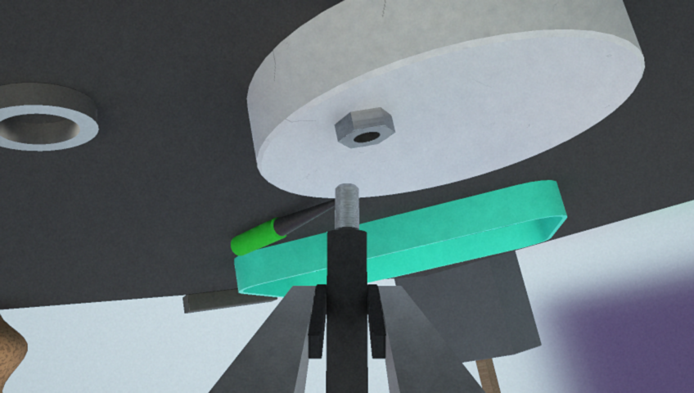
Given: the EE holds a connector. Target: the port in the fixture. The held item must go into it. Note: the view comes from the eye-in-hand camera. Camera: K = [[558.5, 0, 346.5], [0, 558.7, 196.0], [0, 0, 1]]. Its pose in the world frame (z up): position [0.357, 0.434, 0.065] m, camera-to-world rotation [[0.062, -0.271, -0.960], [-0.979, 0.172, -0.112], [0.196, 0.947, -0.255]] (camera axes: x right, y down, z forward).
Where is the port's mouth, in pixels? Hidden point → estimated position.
x=366, y=137

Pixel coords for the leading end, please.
x=347, y=185

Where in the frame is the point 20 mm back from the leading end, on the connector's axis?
x=347, y=272

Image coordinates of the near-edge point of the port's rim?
x=366, y=132

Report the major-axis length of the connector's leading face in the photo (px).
17

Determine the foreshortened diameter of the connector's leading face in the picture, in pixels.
4

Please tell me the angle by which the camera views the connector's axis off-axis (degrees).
75

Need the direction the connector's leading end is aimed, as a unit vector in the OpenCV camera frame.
[0.00, -0.97, 0.24]

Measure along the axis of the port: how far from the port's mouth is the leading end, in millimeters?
8.0 mm

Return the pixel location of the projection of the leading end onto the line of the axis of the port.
x=374, y=170

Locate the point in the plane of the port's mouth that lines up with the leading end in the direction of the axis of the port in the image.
x=340, y=153

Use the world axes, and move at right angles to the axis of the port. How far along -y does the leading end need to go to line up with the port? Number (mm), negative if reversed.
5.6

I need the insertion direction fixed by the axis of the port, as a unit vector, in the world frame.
[0.00, 0.00, -1.00]

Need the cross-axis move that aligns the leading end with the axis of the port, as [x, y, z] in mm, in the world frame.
[7.7, -5.6, 0.0]

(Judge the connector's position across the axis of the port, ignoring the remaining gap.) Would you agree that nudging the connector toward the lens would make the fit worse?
No

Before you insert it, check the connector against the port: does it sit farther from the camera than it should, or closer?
Farther

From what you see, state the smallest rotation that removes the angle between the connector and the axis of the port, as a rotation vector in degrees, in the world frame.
[11, 2, 0]

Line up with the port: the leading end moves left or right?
right

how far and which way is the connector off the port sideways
6.7 mm left

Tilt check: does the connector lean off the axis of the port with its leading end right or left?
right

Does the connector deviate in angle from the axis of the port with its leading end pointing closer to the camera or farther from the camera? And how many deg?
0°

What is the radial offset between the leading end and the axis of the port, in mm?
9.6
